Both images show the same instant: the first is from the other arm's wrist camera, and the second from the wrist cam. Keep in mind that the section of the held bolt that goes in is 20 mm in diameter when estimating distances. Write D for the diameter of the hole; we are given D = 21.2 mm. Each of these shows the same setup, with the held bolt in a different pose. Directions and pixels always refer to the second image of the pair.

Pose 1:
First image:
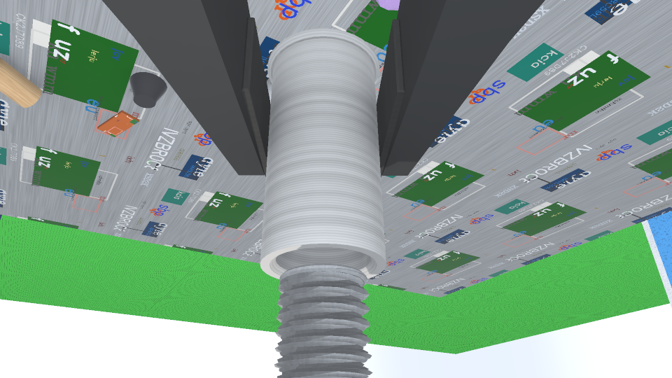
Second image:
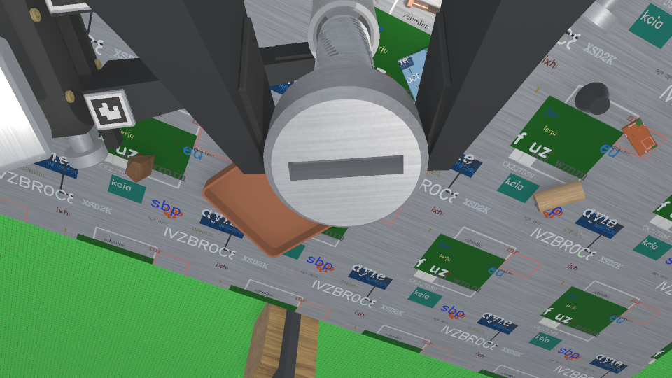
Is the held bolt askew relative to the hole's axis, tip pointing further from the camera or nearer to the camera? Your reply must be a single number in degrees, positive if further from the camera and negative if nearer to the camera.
0
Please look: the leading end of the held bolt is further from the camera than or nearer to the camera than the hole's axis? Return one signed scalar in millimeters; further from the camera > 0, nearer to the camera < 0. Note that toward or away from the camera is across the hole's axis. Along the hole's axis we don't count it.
0.0
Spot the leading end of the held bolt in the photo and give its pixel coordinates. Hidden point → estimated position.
[343, 39]
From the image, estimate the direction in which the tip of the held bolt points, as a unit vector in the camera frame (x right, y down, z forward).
[0.01, -0.57, 0.82]

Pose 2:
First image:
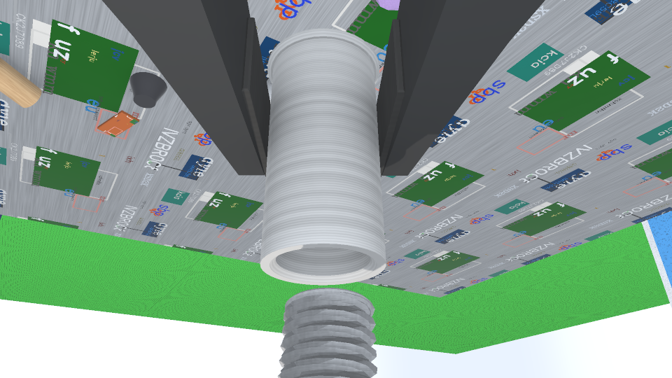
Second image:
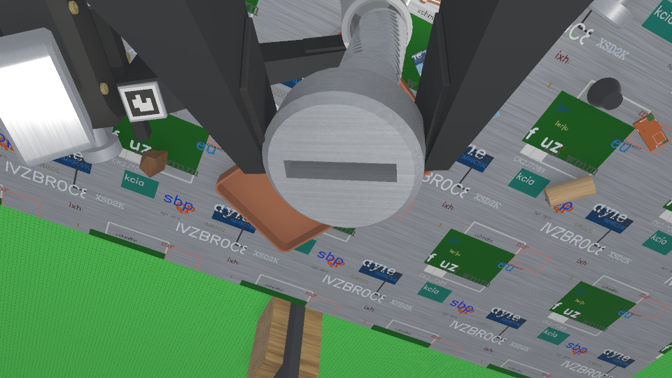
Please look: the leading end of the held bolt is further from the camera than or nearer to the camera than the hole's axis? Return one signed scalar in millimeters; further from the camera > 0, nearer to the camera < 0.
-1.0
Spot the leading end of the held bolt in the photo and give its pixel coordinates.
[382, 33]
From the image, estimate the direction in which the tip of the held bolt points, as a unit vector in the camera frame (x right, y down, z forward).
[0.18, -0.59, 0.78]
